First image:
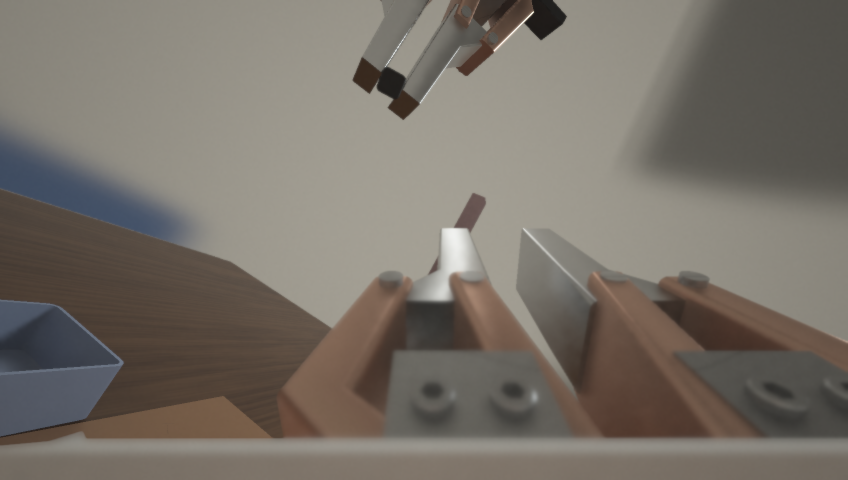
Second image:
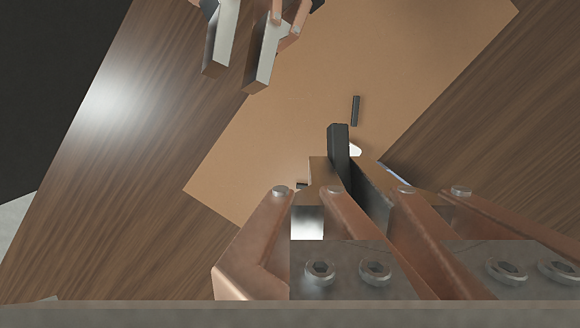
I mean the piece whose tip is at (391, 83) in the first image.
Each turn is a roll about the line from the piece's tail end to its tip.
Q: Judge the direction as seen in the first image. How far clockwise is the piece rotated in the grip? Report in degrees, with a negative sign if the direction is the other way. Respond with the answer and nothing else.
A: -10
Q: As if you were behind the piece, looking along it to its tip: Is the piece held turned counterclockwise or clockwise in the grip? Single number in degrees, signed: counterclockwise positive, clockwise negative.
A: -10
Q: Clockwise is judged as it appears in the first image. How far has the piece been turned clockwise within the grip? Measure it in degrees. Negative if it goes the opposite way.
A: -10
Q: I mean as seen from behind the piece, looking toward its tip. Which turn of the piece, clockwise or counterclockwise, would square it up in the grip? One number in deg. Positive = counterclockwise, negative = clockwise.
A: +10
